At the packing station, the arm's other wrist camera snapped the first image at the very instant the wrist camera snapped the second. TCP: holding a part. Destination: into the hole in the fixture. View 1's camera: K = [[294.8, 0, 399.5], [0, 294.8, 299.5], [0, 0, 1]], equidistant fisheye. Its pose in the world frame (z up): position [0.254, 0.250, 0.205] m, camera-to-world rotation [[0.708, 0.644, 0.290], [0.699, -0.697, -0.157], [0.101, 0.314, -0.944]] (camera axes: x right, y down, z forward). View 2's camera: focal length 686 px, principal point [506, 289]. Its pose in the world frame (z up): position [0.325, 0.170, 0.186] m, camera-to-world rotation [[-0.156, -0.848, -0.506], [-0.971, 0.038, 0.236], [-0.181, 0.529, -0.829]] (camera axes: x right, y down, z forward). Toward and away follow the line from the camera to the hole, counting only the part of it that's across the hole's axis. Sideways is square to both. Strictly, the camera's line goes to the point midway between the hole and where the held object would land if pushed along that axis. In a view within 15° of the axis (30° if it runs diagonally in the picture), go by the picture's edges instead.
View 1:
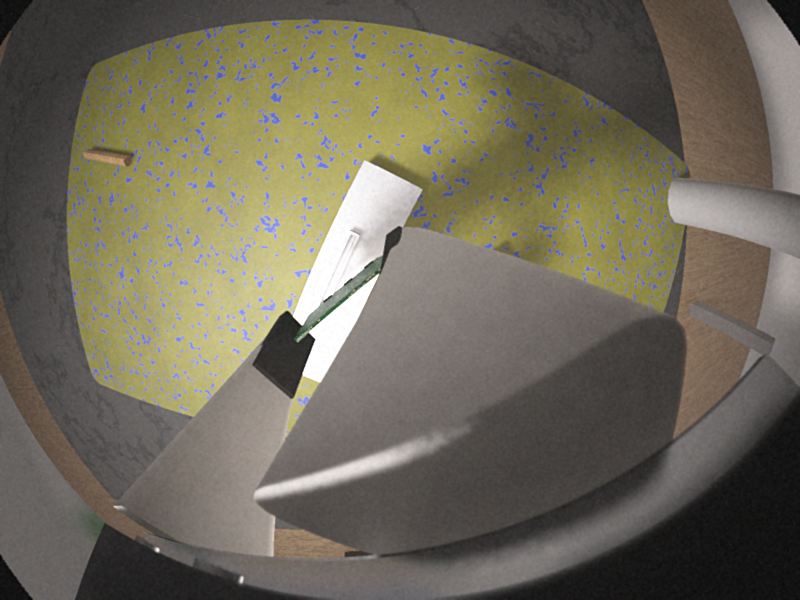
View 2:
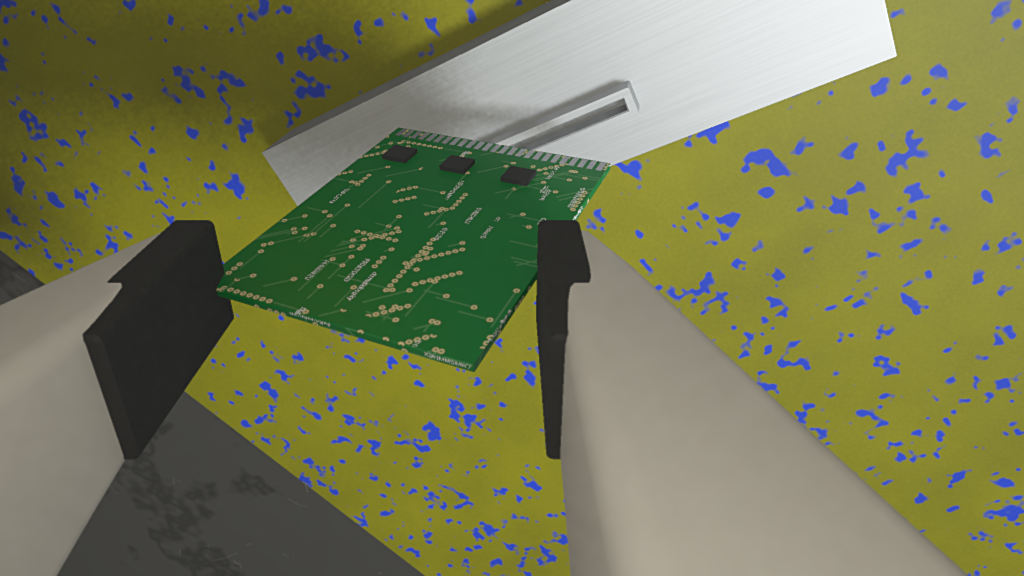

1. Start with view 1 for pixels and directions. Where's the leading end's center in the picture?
[343, 286]
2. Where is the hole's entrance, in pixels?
[335, 273]
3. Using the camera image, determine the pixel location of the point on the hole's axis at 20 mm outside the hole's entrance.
[331, 282]
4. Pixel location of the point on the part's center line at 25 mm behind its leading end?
[345, 289]
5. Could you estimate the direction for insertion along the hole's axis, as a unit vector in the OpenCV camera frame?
[-0.10, -0.31, 0.94]
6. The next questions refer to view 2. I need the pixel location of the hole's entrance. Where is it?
[525, 146]
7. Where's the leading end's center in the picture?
[498, 147]
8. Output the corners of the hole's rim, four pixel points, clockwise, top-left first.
[433, 178], [623, 99], [627, 110], [438, 188]
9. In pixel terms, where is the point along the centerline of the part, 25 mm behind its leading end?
[445, 201]
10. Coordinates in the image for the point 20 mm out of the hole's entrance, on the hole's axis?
[511, 178]
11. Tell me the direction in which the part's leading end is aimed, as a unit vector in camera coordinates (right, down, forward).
[0.41, -0.57, 0.71]
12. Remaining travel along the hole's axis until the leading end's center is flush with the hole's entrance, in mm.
18.5 mm
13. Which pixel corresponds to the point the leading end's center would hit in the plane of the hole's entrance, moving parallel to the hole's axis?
[513, 120]
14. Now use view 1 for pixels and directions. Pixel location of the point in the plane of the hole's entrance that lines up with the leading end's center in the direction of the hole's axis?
[345, 278]
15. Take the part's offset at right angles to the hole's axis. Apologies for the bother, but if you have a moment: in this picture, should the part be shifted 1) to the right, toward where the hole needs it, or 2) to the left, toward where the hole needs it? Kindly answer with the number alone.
2
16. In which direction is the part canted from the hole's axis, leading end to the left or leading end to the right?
Left
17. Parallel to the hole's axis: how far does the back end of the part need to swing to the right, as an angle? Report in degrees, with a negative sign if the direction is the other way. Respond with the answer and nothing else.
-8
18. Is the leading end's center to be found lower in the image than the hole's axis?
Yes
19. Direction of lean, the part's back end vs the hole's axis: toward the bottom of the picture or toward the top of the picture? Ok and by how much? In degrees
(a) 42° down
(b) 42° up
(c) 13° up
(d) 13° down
c
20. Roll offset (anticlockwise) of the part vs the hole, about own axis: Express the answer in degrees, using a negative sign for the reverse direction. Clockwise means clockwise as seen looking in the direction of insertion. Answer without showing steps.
-26
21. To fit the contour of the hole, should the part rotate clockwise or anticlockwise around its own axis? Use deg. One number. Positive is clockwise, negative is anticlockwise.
-26
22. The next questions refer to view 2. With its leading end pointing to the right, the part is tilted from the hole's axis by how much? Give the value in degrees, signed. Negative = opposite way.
10
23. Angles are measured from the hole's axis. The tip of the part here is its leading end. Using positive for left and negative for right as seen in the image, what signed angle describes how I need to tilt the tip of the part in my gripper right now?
10°
